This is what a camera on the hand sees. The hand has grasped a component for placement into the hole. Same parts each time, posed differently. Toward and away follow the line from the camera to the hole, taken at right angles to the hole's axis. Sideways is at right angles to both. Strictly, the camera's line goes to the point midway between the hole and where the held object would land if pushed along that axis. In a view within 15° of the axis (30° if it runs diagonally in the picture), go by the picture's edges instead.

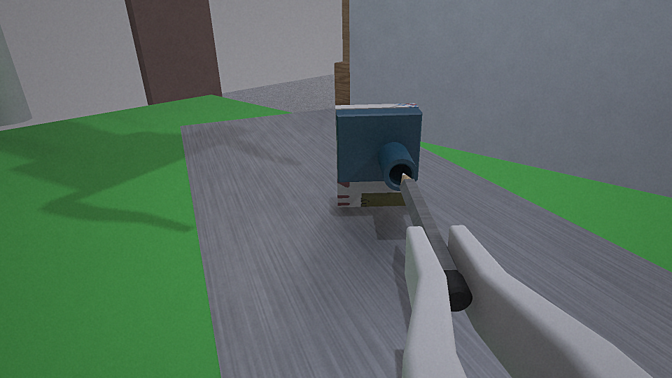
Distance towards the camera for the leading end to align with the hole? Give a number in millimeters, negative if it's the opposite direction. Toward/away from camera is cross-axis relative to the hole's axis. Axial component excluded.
-2.7
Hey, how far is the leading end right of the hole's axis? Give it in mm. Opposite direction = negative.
+1.4
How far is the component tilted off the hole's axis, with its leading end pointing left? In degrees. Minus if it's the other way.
0
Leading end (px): [403, 174]

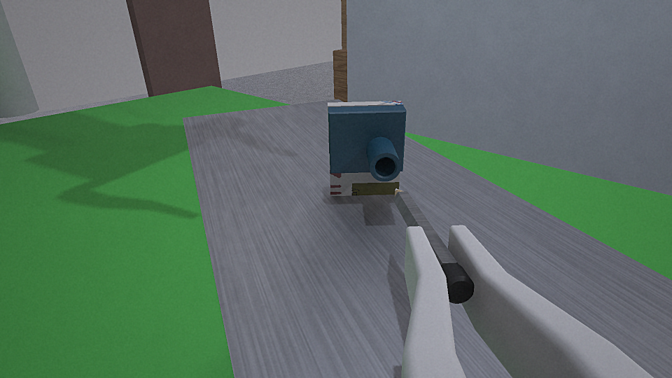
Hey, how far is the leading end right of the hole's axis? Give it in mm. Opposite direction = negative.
+1.8
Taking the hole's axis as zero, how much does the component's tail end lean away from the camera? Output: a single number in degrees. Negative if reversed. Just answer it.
-8
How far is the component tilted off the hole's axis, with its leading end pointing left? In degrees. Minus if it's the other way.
+5
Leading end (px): [396, 189]

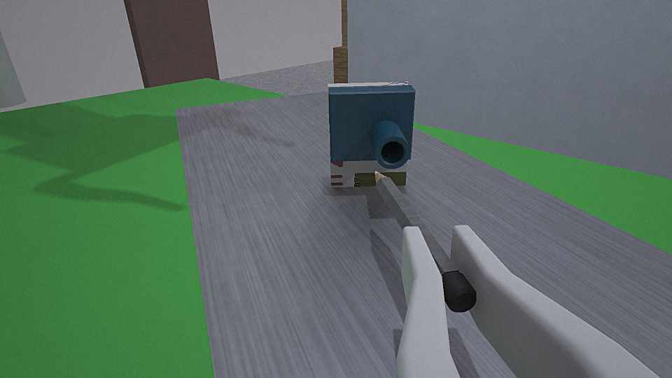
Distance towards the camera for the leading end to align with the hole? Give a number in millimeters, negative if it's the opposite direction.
+2.3
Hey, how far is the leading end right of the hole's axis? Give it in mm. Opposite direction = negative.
-10.9
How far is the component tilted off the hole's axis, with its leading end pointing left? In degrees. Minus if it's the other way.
+9
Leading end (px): [375, 172]
